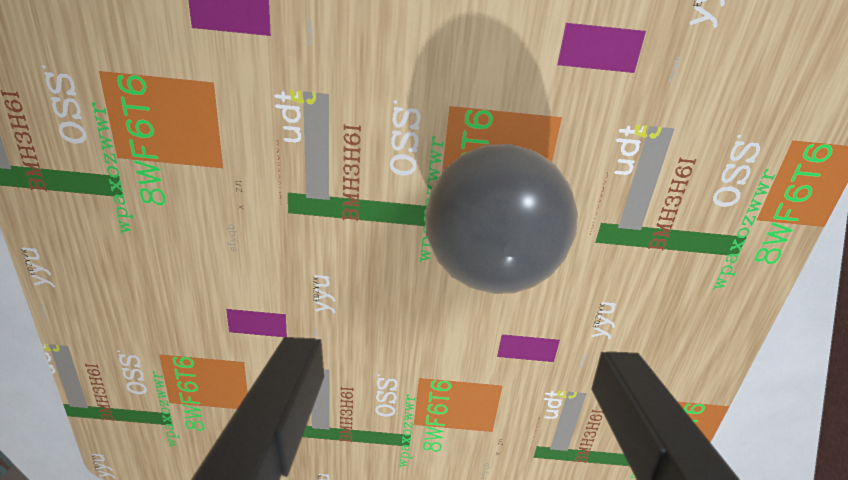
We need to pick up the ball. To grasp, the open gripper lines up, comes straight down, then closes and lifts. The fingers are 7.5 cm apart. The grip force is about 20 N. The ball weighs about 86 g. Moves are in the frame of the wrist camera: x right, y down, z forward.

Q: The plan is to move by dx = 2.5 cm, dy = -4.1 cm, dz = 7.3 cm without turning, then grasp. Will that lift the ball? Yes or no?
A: Yes

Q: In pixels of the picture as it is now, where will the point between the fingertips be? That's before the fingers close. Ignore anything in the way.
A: (499, 224)

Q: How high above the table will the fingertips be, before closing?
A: 2.6 cm

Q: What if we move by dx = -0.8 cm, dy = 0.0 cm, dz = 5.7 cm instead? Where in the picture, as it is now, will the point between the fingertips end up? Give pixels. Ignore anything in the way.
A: (428, 321)

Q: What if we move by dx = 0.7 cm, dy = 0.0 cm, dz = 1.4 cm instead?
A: (477, 349)

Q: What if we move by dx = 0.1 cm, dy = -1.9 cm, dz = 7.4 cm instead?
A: (447, 272)

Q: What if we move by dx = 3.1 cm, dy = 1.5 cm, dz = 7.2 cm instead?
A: (511, 346)

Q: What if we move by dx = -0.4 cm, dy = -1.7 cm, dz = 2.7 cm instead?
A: (440, 289)

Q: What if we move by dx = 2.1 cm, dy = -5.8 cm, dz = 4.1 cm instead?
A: (504, 178)

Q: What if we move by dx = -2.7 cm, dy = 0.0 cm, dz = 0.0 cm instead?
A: (362, 364)

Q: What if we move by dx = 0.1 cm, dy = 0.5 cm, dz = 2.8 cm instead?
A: (455, 351)
